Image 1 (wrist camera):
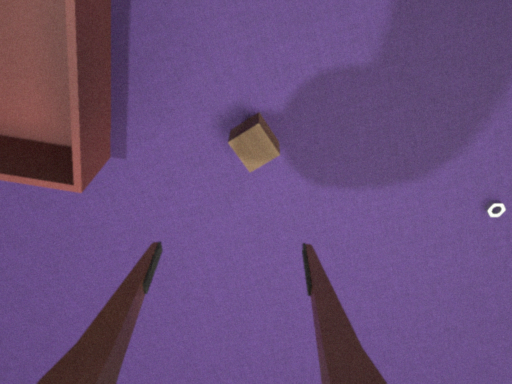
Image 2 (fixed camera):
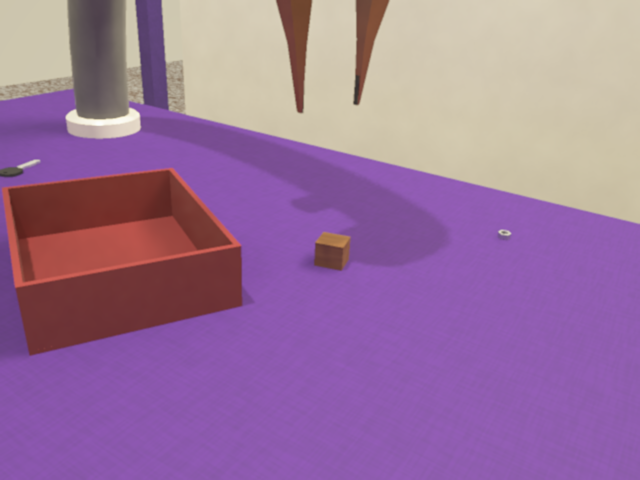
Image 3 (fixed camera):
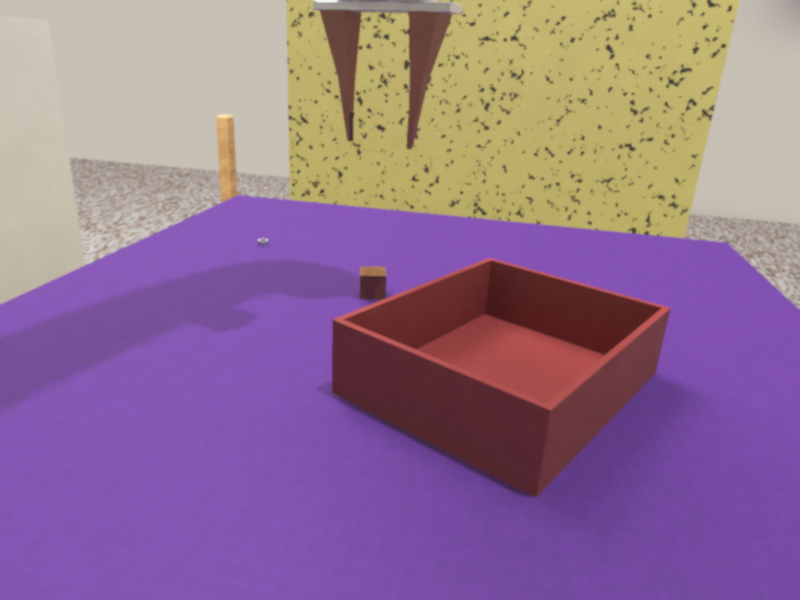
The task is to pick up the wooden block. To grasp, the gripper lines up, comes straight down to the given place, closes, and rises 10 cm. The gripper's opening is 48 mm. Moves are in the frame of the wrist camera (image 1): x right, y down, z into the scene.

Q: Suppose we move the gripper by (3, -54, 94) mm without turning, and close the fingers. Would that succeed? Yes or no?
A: No

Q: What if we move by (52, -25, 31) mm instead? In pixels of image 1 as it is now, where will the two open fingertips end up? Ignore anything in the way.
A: (302, 177) and (417, 178)

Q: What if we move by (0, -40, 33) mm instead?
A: (180, 140) and (293, 141)

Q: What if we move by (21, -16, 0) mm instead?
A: (223, 200) and (364, 201)

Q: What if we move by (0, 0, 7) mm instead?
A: (166, 244) and (300, 246)
